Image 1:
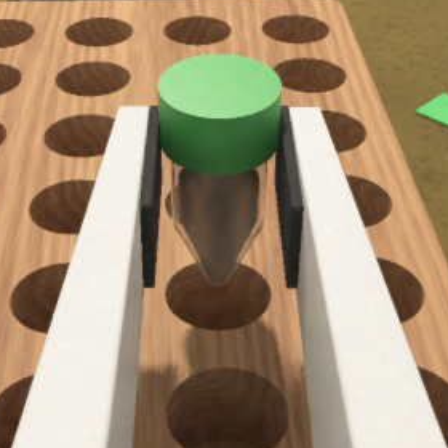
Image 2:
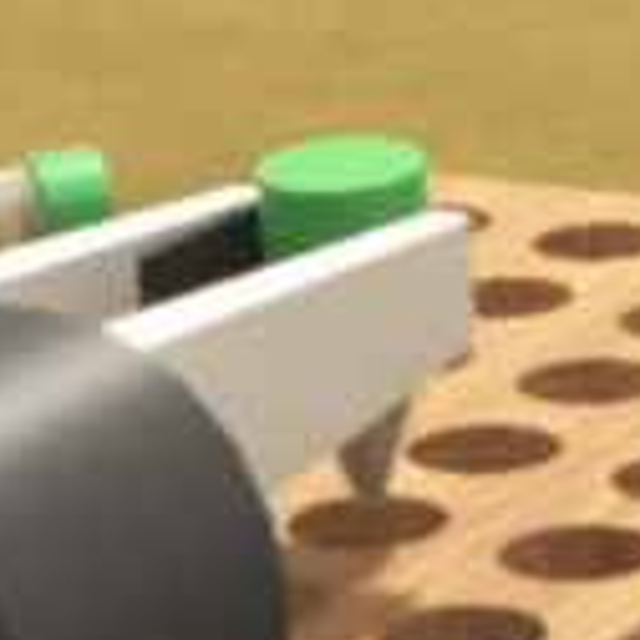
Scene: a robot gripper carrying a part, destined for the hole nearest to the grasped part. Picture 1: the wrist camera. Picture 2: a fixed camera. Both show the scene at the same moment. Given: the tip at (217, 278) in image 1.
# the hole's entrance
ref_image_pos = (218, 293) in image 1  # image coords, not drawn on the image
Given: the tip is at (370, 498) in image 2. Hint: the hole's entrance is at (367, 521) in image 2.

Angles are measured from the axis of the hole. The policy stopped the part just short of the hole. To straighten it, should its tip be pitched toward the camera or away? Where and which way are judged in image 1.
Its tip should be pitched toward the camera.
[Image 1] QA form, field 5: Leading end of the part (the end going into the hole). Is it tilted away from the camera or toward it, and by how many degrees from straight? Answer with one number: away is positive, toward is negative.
2.8°
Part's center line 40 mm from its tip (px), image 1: (219, 118)
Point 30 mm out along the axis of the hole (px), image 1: (219, 175)
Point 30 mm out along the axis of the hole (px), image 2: (355, 309)
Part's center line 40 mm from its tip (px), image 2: (345, 217)
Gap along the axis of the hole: 3 mm
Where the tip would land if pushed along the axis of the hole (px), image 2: (372, 519)
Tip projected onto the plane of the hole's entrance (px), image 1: (217, 289)
